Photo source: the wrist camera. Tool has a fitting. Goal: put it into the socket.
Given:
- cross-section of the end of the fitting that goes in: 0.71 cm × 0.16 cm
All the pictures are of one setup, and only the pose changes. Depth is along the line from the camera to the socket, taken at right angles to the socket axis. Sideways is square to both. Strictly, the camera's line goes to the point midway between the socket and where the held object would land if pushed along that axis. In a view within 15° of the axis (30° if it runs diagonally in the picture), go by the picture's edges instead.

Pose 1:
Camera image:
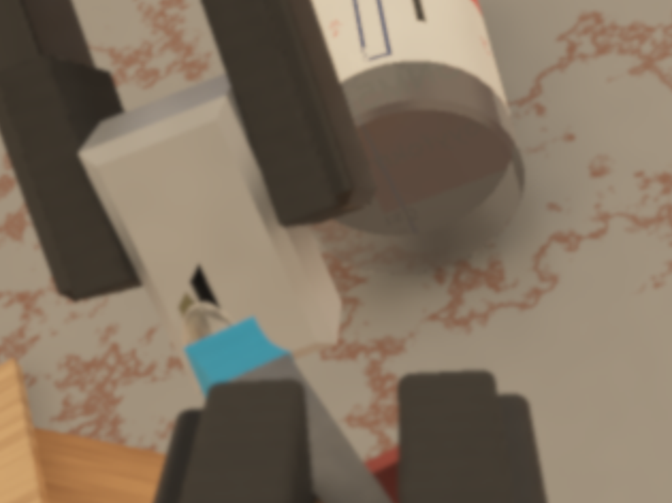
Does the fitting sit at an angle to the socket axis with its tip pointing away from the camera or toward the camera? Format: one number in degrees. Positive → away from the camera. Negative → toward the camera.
14

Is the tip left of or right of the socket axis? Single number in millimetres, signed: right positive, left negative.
-0.6

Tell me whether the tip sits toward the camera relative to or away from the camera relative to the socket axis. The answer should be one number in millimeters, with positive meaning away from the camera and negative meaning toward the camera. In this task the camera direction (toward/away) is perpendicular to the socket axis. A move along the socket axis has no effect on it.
-1.3
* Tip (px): x=190, y=321
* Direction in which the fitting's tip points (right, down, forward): [-0.33, -0.27, 0.90]

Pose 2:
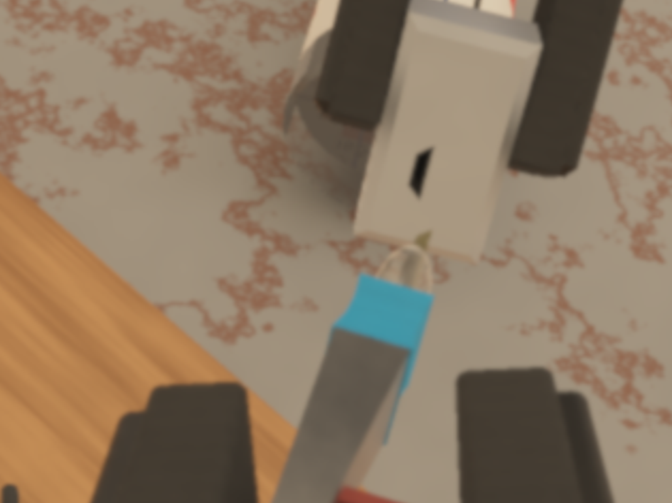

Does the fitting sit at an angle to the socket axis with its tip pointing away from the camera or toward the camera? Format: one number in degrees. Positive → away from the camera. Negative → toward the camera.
1

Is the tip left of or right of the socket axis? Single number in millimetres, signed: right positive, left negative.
0.6

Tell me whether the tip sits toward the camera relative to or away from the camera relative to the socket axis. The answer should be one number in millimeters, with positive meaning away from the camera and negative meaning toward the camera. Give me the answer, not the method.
-5.0
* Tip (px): x=418, y=254
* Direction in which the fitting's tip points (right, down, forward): [0.16, -0.40, 0.90]

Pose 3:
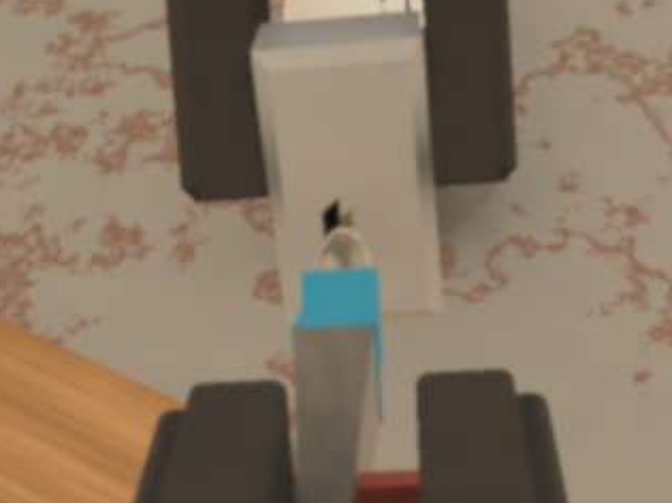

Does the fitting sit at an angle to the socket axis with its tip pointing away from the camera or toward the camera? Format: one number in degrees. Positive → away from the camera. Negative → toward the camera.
0

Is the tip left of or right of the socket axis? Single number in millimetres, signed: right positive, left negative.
1.8

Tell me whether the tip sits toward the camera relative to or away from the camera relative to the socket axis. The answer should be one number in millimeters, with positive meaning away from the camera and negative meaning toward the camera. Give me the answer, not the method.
-1.0
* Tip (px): x=347, y=235
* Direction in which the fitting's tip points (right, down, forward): [-0.01, -0.43, 0.90]

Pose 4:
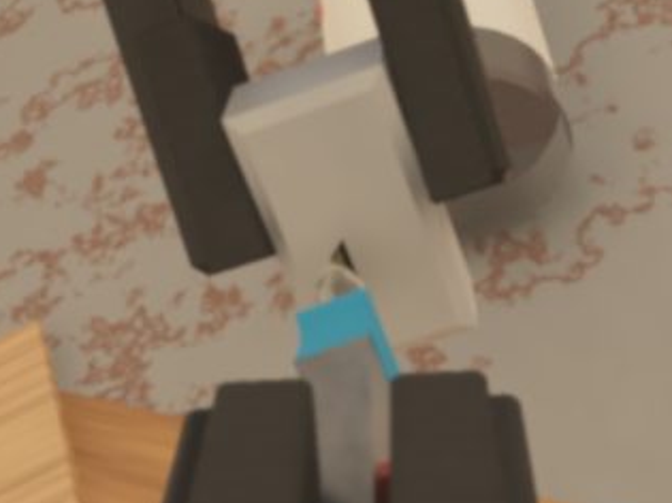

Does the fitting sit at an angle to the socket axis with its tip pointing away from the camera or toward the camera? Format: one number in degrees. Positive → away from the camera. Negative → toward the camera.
5

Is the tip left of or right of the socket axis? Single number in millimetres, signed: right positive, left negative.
-0.2

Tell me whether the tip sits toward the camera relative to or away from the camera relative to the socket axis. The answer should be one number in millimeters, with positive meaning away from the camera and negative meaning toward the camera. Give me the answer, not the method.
0.0
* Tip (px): x=344, y=278
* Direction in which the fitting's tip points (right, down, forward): [-0.05, -0.35, 0.93]

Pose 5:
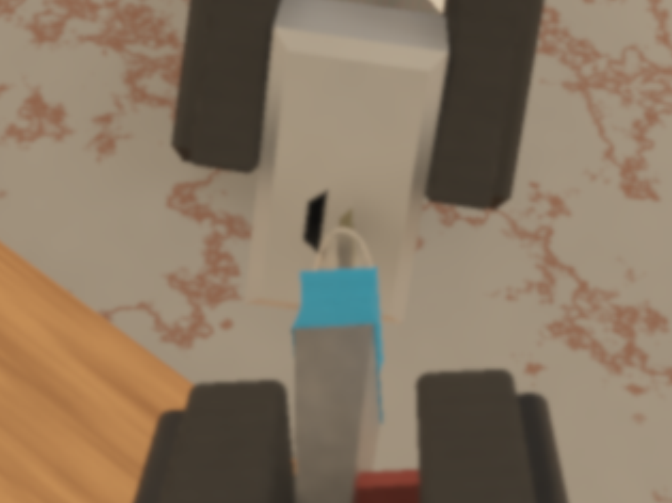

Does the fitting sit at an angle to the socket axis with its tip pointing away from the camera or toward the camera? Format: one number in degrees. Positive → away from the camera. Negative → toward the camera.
3

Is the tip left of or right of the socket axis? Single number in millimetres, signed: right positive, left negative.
4.0

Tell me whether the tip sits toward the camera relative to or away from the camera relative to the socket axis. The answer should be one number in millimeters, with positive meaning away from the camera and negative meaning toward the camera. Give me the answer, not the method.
0.7
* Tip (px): x=347, y=235
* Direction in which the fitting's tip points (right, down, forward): [-0.01, -0.43, 0.90]

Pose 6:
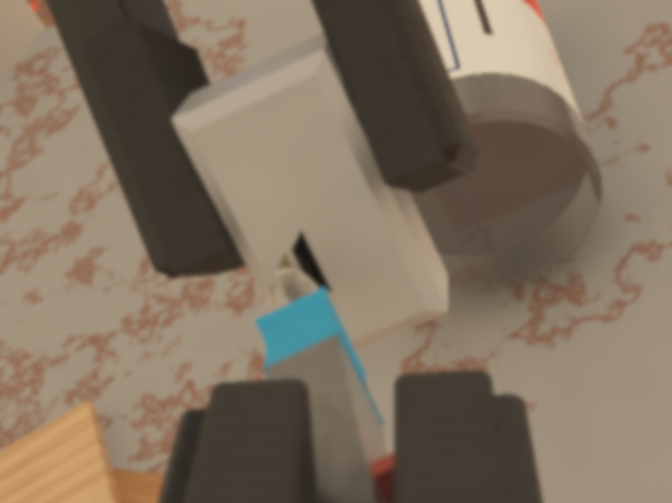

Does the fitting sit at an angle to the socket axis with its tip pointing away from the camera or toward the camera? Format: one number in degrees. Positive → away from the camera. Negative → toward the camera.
4

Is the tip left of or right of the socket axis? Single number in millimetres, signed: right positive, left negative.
-1.4

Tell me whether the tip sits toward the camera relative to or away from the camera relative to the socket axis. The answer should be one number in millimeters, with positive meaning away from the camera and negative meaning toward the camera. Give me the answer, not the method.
1.9
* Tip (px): x=292, y=280
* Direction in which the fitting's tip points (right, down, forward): [-0.15, -0.35, 0.93]
